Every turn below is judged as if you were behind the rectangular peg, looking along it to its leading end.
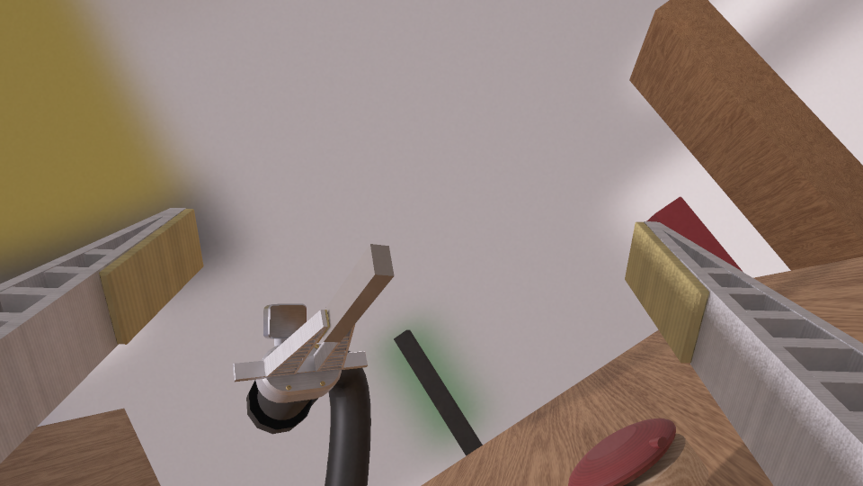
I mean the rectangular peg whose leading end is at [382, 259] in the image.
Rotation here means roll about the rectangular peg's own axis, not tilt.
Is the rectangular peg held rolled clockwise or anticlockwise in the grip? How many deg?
anticlockwise, 5°
